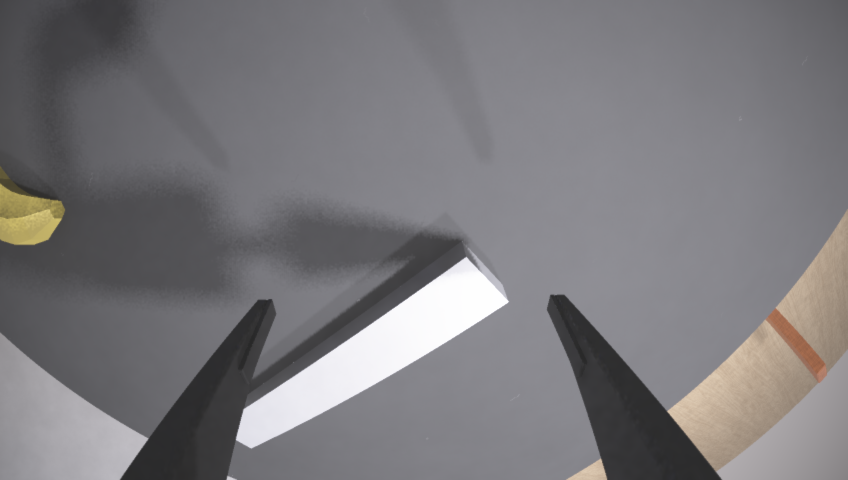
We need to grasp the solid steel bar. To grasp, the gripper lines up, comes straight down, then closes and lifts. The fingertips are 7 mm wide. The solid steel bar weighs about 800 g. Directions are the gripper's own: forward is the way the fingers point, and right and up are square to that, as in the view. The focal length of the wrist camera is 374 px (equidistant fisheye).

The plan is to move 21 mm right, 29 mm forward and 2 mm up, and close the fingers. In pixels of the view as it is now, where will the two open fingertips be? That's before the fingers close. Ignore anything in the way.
(338, 261) and (571, 256)

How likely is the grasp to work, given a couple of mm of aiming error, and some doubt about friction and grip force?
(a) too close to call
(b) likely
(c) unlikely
c
